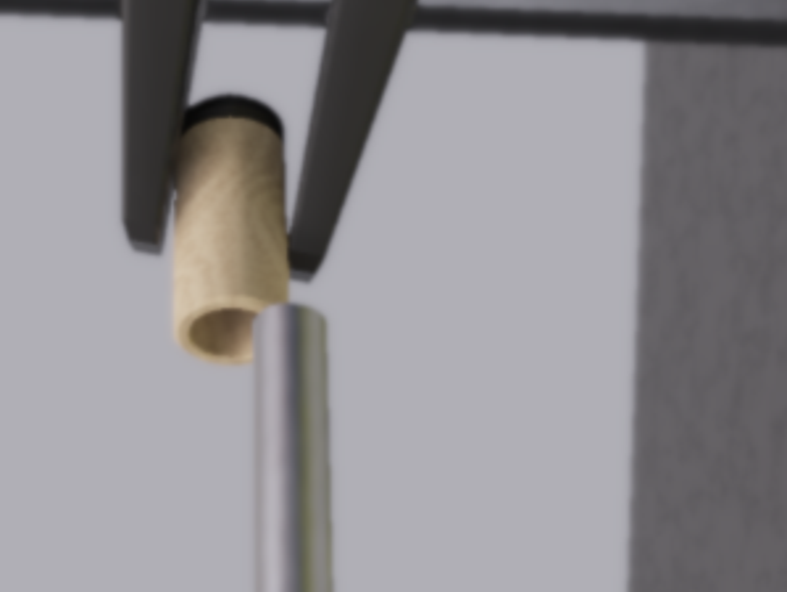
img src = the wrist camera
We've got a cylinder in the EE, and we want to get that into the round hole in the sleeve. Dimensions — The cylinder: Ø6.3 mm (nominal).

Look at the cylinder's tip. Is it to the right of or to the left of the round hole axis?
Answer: Right

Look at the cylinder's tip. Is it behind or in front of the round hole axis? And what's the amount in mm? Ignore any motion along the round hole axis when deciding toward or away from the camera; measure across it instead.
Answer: In front, 16.9 mm

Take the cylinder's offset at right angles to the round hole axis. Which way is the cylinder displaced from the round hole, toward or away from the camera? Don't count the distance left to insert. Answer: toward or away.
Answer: toward
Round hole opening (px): (231, 334)
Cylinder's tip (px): (290, 325)
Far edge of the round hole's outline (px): (232, 359)
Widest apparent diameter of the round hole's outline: 84 px
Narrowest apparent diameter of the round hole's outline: 50 px
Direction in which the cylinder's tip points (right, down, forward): [0.00, -0.89, 0.46]
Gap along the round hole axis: 11.4 mm
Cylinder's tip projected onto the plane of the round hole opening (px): (287, 218)
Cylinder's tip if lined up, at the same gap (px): (232, 435)
